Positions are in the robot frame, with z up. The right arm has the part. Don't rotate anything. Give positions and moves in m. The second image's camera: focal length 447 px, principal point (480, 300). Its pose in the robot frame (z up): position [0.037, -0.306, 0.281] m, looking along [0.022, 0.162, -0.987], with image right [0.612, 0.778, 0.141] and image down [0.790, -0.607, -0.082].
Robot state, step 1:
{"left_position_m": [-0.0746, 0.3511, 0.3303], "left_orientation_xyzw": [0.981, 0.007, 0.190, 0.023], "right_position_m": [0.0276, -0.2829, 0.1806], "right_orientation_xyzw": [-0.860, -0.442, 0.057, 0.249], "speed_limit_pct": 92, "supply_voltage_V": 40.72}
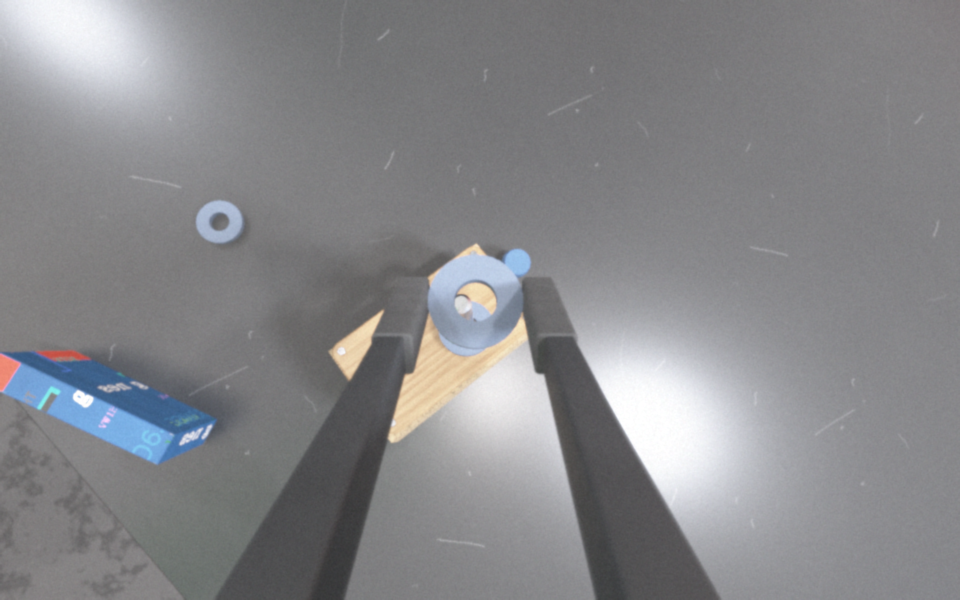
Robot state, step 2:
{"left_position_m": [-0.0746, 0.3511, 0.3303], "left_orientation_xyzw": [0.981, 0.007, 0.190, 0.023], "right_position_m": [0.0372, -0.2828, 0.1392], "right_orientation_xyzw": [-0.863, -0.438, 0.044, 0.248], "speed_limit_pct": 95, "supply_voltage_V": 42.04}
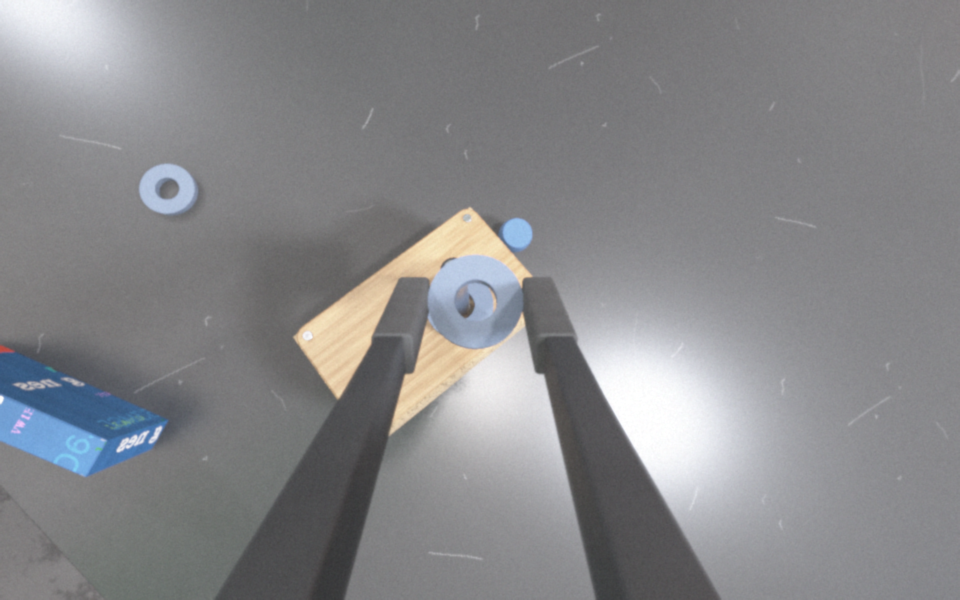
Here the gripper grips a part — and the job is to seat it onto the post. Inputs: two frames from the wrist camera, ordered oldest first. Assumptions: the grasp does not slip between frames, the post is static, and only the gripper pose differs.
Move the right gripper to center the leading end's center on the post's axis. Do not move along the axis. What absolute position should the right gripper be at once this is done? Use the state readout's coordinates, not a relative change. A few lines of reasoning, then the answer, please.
Now at [0.0372, -0.2828, 0.1392]
Move by [-0.0136, 0.0018, -0.0031]
x: 0.0372 - 0.0136 = 0.0236
y: -0.2828 + 0.0018 = -0.2810
z: 0.1392 - 0.0031 = 0.1361
Answer: [0.0236, -0.2810, 0.1361]
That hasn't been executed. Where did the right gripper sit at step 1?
[0.0276, -0.2829, 0.1806]
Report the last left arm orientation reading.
[0.981, 0.007, 0.190, 0.023]
